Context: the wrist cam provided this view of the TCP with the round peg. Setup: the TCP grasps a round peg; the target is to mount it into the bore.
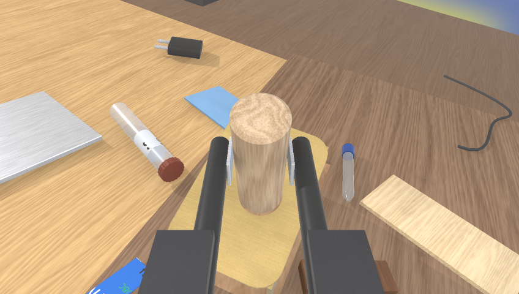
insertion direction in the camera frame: [0.00, 0.52, 0.85]
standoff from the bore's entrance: 8 mm
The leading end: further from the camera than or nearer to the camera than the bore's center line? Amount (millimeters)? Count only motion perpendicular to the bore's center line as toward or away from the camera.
3 mm nearer
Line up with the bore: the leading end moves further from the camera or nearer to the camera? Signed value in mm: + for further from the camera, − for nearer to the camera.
+3
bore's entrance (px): [260, 194]
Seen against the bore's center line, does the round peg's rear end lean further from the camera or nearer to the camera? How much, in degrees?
1° nearer
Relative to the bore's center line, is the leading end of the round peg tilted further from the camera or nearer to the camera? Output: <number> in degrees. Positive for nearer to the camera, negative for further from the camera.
-1
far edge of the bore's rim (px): [260, 175]
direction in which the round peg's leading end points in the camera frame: [0.00, 0.50, 0.86]
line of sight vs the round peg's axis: 23°
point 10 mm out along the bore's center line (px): [260, 188]
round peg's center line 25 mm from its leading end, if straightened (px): [260, 175]
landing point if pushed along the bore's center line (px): [260, 198]
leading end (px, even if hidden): [260, 193]
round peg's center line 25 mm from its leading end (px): [260, 175]
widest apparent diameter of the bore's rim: 44 px
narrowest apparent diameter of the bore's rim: 40 px
